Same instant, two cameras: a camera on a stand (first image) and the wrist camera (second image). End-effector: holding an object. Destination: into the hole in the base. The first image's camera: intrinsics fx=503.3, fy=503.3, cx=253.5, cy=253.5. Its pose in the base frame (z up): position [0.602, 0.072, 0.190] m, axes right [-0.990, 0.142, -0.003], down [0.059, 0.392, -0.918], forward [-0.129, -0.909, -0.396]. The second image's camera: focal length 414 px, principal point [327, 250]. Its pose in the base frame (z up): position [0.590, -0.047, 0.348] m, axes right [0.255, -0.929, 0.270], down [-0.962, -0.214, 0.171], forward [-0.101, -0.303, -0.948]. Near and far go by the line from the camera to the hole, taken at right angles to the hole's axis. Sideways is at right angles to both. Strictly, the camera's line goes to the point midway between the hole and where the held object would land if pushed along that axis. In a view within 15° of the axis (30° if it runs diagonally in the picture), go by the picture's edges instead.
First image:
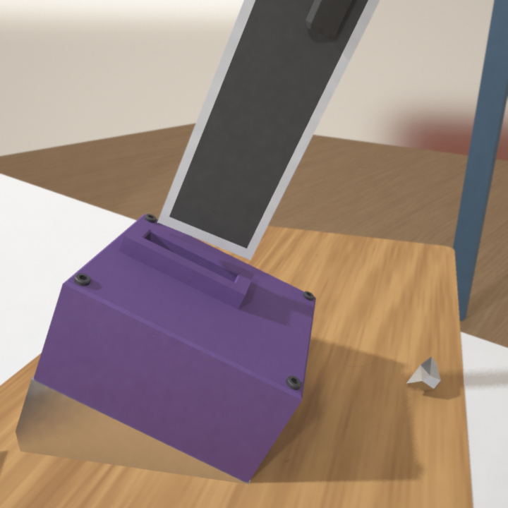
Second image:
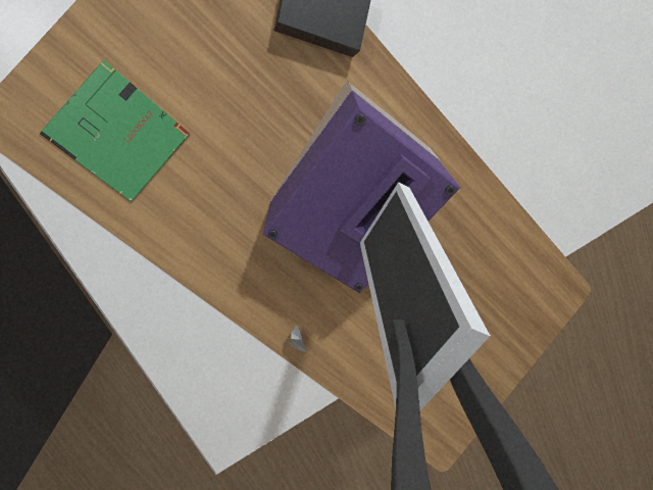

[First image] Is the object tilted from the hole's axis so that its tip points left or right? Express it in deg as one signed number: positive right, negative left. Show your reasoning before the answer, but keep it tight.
Tip at [205, 238]
50 mm back along its center line: [246, 145]
If it were straight, that would be at [246, 145]
The difference has a component of 0.2 px right
At about 2.25 px/mm, that's 0.2 / 2.25 = 0.1 mm
Its rear end leans asin(0.1 / 50) = 0° that way
Answer: 0
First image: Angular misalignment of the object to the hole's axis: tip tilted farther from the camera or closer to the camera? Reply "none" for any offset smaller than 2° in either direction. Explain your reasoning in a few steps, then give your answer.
If it were straight, the object would be seen about 64° from end-on
It's seen about 65° from end-on
Its rear end leans 65 - 64 = 1° farther from the camera, so its tip points closer to the camera
Answer: none
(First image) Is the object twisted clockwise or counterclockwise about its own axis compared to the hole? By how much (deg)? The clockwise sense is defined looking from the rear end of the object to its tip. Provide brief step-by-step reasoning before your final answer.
Across its tip, its midline runs from [159, 219] to [250, 256]
Matched to the hole, that would run from [161, 216] to [249, 259]
So it's rolled about 9° counterclockwise
Answer: Counterclockwise, 9°
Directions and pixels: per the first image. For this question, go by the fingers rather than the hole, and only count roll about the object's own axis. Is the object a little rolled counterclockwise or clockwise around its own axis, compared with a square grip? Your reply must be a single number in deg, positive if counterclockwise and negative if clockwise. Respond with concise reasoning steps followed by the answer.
Across its tip, its midline runs from [159, 219] to [250, 256]
Square in the fingers, that would run from [159, 230] to [246, 245]
So it's rolled about 27° clockwise
Answer: -27
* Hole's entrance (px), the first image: [192, 255]
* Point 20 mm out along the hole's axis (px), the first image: [206, 222]
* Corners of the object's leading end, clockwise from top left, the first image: [160, 215], [250, 252], [250, 260], [157, 222]
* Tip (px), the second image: [383, 216]
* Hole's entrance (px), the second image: [383, 205]
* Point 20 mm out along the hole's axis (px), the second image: [388, 218]
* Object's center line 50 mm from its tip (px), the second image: [398, 256]
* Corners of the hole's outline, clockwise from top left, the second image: [403, 173], [413, 181], [365, 235], [355, 228]
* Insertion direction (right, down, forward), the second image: [-0.02, -0.51, 0.86]
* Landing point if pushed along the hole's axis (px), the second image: [381, 208]
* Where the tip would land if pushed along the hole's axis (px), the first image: [196, 257]
